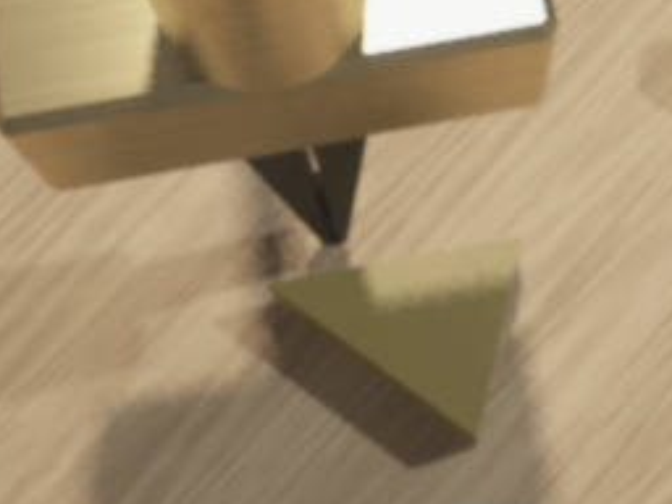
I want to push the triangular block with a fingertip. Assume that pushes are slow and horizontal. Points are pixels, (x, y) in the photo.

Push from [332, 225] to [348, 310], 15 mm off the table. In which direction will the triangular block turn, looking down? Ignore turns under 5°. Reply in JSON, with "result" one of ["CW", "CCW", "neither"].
{"result": "CCW"}
